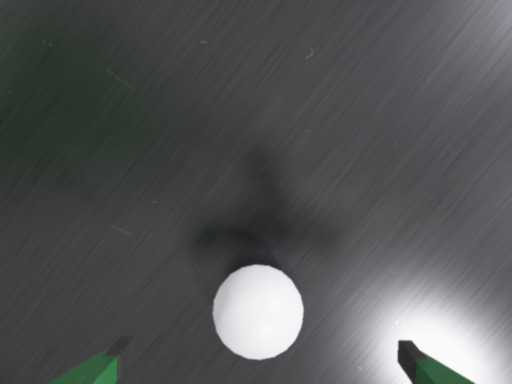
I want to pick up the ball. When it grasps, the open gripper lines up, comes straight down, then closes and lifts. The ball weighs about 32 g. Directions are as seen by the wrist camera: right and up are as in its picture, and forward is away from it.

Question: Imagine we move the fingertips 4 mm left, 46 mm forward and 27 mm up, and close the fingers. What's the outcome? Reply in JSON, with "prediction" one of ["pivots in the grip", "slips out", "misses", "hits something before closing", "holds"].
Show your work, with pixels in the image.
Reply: Open fingertips: [155, 255] and [352, 256]
Their height above the table: 31 mm
Way in: clear.
Between the pads: nothing. They close 6 mm to the side of it.
Answer: {"prediction": "misses"}
